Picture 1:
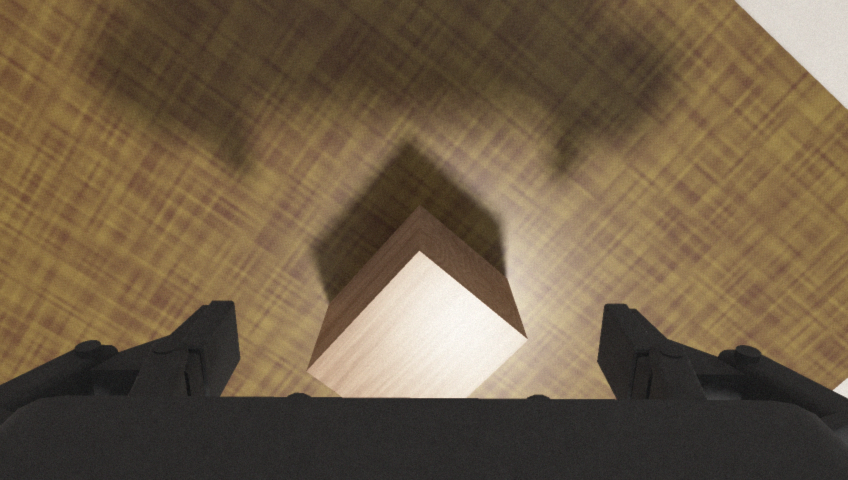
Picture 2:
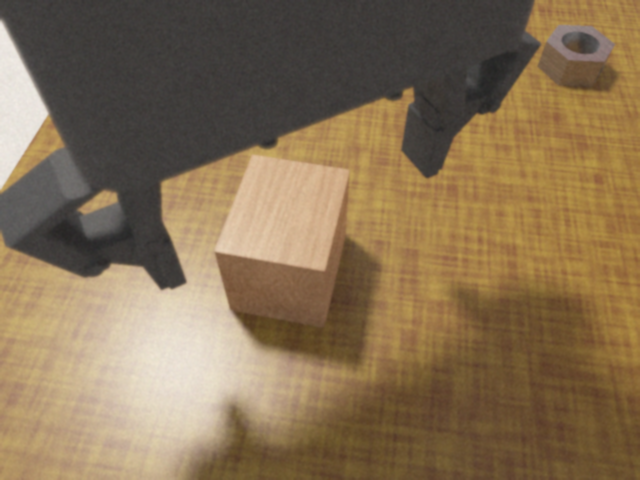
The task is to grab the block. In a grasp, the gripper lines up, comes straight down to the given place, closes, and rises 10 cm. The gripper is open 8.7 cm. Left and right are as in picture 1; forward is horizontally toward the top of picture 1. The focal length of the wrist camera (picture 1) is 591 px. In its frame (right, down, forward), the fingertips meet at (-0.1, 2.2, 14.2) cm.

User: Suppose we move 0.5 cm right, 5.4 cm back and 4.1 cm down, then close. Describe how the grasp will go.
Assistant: A finger catches its edge, and pushes it aside.

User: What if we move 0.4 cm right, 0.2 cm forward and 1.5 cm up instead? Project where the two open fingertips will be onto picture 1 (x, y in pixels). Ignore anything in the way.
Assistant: (233, 353) and (636, 356)

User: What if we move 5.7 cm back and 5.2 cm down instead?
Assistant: (298, 400) and (542, 402)

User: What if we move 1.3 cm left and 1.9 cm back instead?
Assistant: (194, 397) and (541, 399)

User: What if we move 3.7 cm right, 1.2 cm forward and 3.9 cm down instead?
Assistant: (397, 231) and (691, 233)

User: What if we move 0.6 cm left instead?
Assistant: (211, 330) and (573, 333)
